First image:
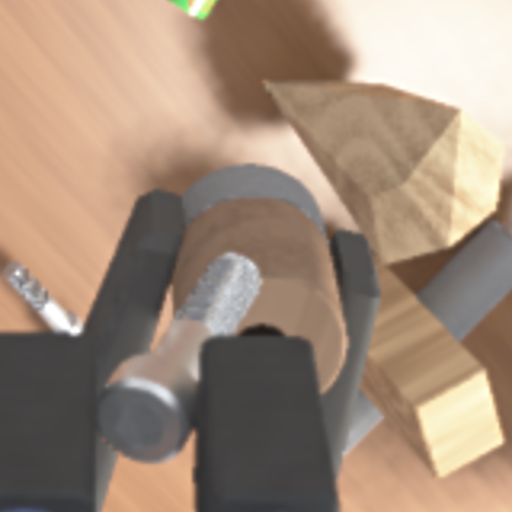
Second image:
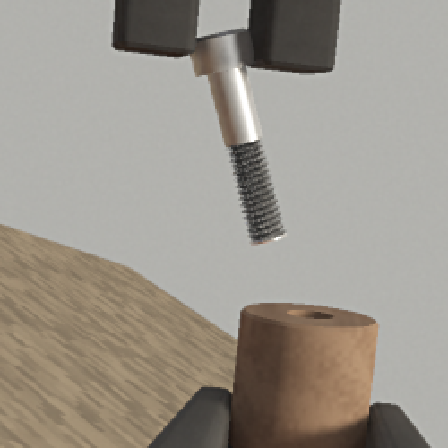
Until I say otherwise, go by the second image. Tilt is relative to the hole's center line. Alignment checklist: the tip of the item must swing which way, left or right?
left

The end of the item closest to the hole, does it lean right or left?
It leans right.

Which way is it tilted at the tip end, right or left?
right

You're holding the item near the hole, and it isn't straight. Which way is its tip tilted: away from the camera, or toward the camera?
away

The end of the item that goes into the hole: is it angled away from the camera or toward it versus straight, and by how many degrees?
Away from the camera, 4°

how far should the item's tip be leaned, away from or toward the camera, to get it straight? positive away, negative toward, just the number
-4°

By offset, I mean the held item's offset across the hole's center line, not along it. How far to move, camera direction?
10.7 mm toward the camera.

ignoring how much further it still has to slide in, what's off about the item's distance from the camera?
it's too far

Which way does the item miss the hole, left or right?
left
